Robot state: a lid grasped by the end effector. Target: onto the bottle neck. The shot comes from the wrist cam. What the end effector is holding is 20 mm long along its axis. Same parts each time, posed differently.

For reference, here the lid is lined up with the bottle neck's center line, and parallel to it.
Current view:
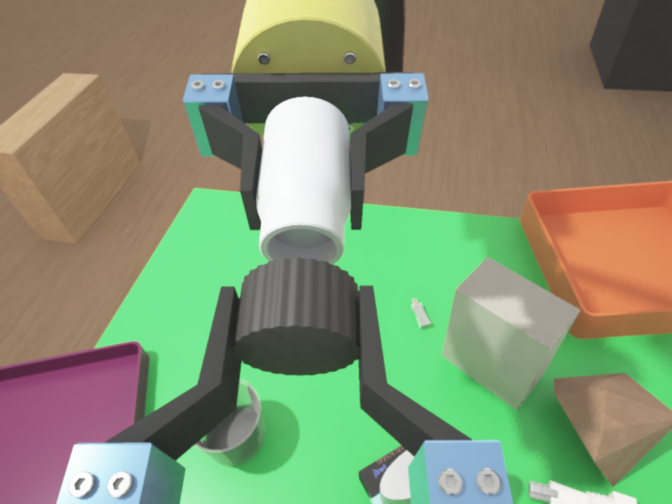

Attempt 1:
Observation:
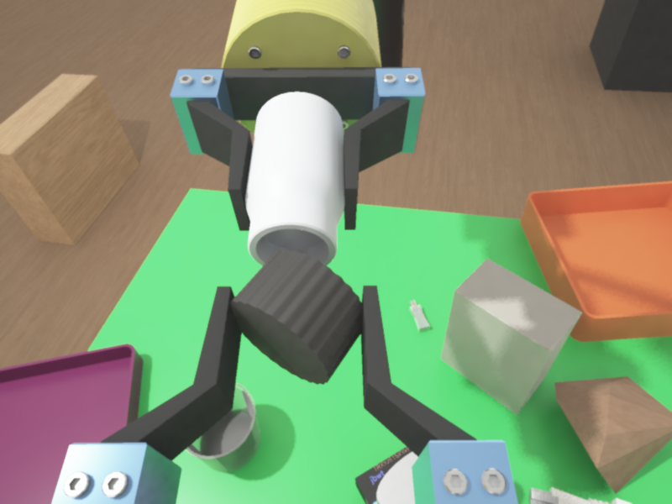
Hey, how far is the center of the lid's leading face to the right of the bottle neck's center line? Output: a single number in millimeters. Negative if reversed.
8.2
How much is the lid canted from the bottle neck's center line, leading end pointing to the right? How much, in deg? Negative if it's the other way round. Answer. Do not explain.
33

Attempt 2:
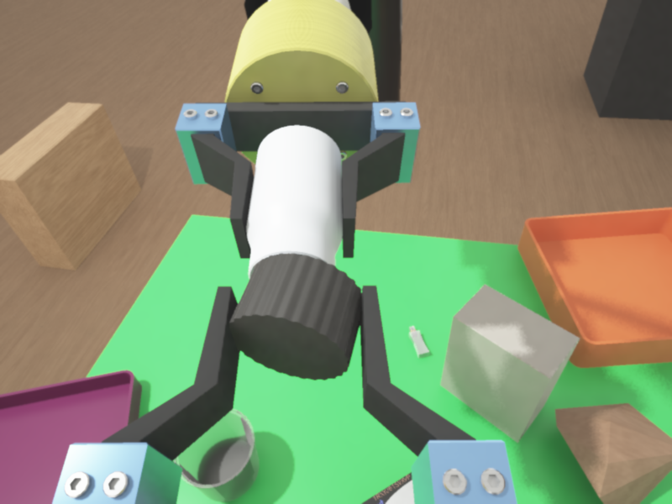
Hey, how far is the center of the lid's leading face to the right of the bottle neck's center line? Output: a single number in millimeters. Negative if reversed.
5.3
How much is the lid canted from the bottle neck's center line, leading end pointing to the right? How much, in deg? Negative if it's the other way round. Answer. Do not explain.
15
